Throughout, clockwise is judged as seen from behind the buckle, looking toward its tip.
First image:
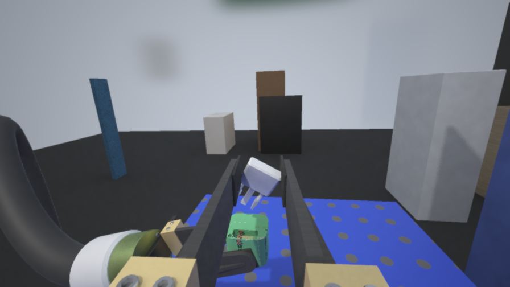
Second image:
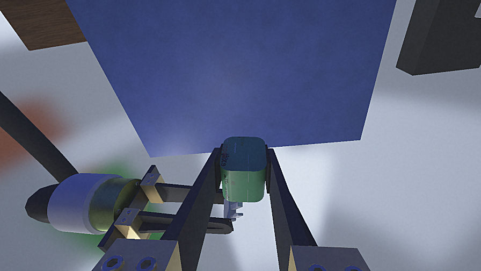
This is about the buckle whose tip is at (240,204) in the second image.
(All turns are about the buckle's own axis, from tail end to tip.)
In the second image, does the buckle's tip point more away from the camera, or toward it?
Toward
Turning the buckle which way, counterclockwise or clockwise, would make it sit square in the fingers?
Counterclockwise
